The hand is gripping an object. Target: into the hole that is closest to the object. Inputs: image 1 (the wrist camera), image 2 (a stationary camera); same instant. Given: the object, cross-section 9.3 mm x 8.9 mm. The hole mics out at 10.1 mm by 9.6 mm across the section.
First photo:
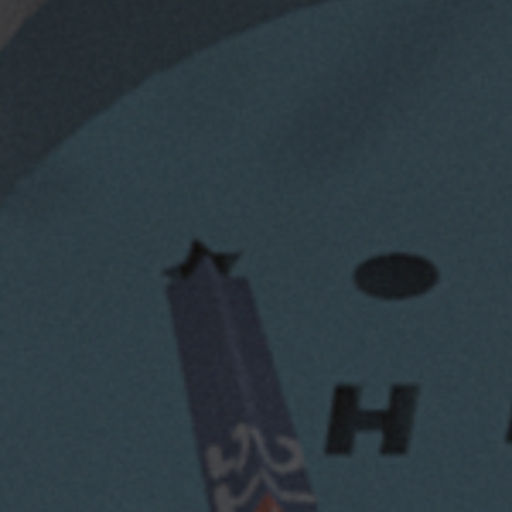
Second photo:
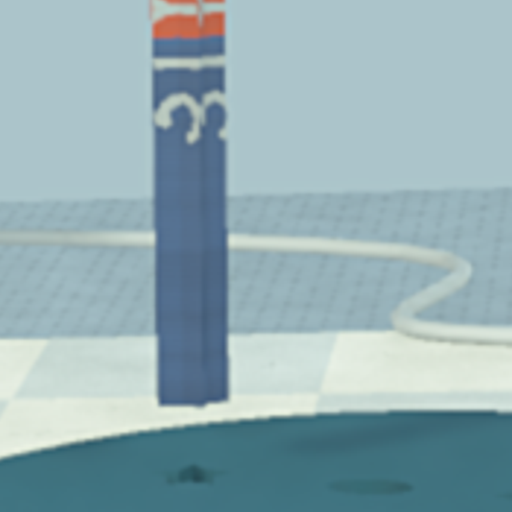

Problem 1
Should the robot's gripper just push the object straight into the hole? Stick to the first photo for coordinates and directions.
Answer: No. Tilt the object's rear end 5° further from the camera, pivoting on its leading end. Turn it 12° anticlockwise, as seen from its rear end. Move the object 3 mm further from the camera. Then push it straight in.
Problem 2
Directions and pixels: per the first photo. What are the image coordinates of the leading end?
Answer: (206, 293)
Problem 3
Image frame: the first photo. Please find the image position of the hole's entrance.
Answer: (204, 273)
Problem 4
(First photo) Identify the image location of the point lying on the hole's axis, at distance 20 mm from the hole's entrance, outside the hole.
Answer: (224, 375)
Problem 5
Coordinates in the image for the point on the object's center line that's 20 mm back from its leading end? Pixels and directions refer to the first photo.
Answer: (229, 386)
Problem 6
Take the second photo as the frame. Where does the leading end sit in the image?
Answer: (189, 402)
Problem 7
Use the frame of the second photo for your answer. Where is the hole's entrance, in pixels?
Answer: (190, 475)
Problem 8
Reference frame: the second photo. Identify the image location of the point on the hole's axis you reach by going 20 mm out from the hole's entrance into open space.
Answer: (183, 316)
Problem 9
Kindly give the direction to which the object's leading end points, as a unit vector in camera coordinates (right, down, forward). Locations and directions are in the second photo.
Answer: [0.02, 0.99, 0.14]
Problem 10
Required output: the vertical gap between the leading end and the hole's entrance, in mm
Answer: 8 mm
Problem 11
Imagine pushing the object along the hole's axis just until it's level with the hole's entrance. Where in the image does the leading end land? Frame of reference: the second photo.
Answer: (192, 469)
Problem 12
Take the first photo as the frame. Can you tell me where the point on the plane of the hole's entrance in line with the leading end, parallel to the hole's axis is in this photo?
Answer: (198, 252)
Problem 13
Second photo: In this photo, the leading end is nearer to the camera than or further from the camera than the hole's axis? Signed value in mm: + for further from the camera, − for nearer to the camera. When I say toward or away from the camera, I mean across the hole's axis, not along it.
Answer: 3
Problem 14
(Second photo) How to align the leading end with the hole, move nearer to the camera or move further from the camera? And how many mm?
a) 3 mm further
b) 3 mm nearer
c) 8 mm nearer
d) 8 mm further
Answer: b
